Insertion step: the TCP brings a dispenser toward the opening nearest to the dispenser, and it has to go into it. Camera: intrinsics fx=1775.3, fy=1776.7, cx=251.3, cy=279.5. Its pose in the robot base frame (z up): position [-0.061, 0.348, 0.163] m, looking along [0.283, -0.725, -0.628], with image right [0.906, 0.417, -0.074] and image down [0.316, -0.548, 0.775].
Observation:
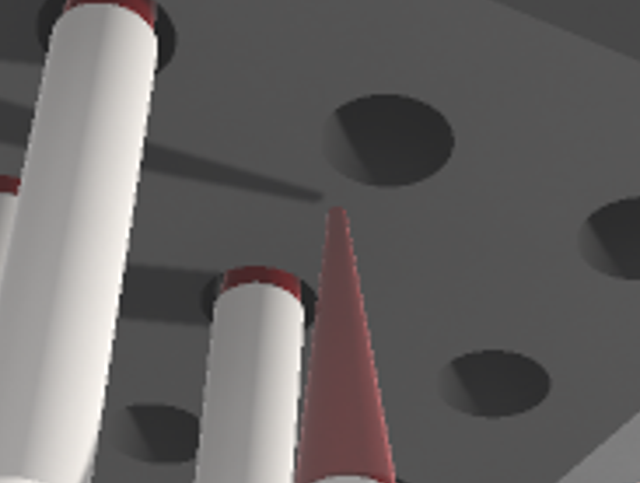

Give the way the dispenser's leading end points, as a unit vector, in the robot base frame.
[0.06, -0.24, -0.97]
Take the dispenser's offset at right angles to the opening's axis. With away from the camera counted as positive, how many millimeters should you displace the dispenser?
-8.4 mm
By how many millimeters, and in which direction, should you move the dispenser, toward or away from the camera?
8.4 mm toward the camera
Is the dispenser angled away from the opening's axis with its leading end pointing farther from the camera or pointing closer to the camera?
farther
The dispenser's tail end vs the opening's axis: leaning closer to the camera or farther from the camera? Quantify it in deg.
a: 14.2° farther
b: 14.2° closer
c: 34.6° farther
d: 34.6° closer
b
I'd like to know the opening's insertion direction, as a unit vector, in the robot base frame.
[0.00, 0.00, -1.00]
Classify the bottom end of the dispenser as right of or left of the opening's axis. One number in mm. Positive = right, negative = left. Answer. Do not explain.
-4.4
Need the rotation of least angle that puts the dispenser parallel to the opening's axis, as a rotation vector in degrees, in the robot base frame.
[14, 3, 0]
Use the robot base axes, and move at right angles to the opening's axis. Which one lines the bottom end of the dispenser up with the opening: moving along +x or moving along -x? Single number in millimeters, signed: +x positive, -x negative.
0.3
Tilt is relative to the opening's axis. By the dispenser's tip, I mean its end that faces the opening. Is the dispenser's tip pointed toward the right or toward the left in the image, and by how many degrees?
Toward the left, 3.1°
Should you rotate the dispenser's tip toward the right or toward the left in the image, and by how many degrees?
Toward the right, 3.1°
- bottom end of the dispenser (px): (337,212)
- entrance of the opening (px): (386,141)
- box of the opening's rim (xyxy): [319, 94, 453, 186]
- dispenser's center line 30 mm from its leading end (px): (343,417)
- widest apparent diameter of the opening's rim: 134 px
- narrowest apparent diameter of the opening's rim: 92 px
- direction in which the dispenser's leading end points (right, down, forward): [0.02, -0.60, 0.80]
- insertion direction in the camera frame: [0.07, -0.77, 0.63]
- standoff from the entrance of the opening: 1.7 mm
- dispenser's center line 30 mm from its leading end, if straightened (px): (321,474)
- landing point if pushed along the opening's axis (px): (337,199)
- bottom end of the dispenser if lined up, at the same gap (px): (386,155)
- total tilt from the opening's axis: 14.6°
